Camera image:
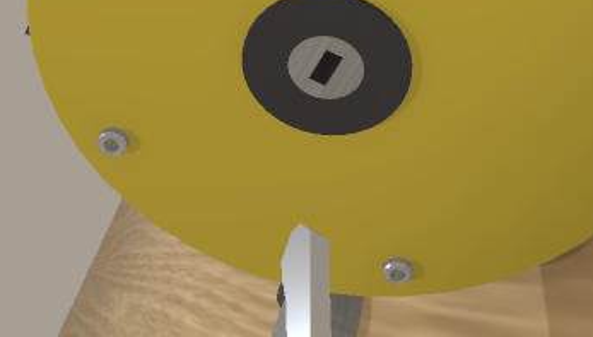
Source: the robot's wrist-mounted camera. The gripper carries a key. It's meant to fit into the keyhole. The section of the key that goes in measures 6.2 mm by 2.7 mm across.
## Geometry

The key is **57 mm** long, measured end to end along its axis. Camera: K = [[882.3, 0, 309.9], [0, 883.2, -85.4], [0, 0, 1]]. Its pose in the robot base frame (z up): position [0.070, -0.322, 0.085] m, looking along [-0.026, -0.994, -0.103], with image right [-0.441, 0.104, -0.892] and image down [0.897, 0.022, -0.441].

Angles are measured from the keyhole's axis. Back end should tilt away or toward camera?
away
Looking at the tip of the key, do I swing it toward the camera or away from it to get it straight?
Toward
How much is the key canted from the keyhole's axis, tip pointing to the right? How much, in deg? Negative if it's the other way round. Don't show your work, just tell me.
-6
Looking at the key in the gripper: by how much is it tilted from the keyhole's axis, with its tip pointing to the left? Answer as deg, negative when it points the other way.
6
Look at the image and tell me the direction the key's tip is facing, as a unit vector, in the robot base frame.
[-0.39, -0.92, 0.08]
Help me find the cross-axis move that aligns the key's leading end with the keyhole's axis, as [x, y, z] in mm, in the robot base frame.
[0.9, -0.5, 0.5]
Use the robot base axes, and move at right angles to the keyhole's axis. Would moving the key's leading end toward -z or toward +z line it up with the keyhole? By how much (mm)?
+z, 0.5 mm
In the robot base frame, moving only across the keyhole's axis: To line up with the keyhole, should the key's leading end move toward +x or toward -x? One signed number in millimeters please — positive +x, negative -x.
0.9
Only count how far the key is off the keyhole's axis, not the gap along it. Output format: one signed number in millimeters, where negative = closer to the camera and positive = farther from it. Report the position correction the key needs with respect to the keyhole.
0.9
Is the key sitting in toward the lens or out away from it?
in
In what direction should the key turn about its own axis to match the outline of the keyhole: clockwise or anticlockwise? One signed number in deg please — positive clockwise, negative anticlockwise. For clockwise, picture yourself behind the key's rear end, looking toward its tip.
-9
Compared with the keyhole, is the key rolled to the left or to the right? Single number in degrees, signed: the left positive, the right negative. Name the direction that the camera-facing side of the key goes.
-9
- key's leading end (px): (304, 232)
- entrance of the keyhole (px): (325, 68)
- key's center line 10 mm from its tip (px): (304, 297)
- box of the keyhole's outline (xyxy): [308, 49, 343, 86]
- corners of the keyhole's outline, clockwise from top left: (326, 49), (343, 57), (325, 86), (308, 78)
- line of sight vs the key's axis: 44 degrees
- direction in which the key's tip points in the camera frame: [0.00, -0.41, 0.91]
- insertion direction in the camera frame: [0.12, -0.44, 0.89]
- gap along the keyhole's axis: 35.0 mm
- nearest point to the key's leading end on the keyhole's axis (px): (297, 236)
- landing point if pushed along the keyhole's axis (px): (331, 64)
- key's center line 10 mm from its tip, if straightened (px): (294, 299)
